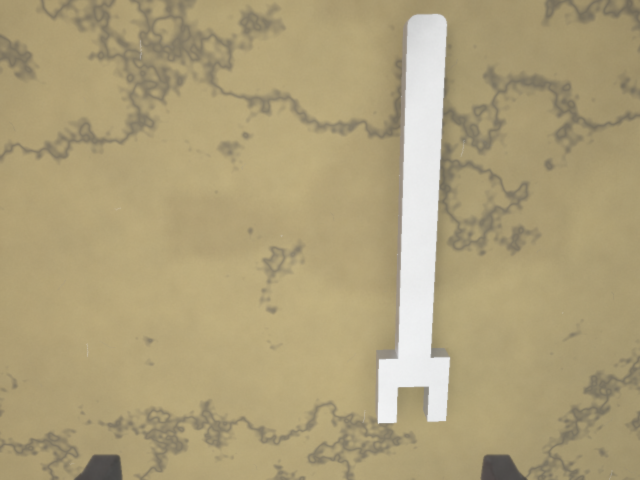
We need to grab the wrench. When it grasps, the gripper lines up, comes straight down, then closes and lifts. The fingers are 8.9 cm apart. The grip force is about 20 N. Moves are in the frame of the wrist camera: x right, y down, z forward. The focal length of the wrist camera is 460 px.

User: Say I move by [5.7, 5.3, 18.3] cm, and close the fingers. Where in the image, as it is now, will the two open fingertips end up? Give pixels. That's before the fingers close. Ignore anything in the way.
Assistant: [332, 408] and [469, 408]

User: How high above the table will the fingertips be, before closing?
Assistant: 0.6 cm

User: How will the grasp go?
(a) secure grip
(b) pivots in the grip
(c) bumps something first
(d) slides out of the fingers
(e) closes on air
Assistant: b
